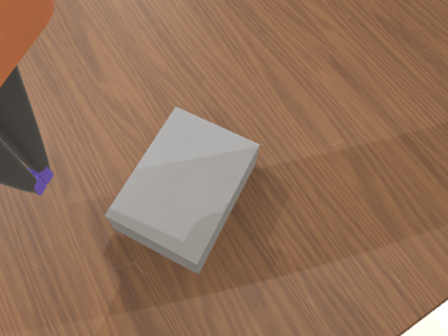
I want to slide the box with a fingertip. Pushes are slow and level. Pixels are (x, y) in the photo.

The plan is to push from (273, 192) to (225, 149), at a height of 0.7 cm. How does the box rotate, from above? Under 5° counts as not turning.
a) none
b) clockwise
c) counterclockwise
c
